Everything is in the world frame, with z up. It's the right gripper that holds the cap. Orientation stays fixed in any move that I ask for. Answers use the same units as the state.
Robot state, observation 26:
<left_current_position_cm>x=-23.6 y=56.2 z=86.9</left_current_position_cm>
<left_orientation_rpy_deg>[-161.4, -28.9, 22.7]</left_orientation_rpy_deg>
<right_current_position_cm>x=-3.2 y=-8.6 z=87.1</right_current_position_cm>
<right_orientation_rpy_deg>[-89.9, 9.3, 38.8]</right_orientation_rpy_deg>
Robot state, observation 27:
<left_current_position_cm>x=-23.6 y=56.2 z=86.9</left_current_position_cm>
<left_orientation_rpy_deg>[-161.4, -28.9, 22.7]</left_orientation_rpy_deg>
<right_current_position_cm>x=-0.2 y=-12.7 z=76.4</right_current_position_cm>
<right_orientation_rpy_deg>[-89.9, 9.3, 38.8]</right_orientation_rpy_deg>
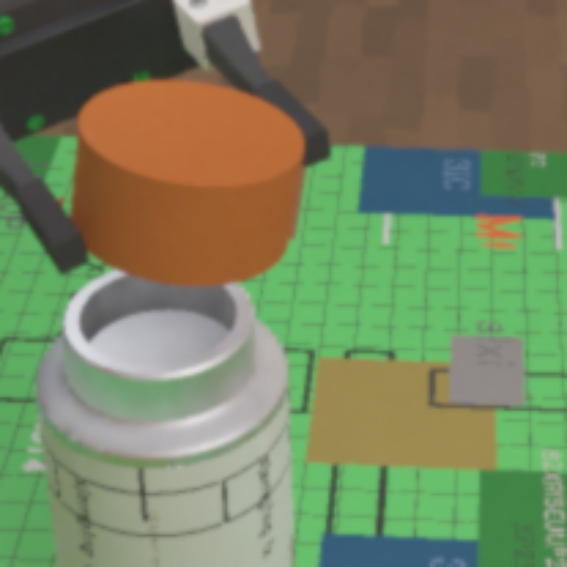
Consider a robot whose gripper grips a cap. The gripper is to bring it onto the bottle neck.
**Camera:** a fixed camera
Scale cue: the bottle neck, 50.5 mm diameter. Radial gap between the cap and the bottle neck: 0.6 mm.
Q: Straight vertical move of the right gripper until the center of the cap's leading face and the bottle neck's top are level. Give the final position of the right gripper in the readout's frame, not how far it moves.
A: x=-0.2 y=-12.7 z=73.9
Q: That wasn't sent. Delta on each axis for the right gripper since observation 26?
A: x=3.0 y=-4.1 z=-10.7
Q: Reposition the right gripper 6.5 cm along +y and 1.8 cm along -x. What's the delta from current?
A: x=-1.8 y=6.5 z=0.0
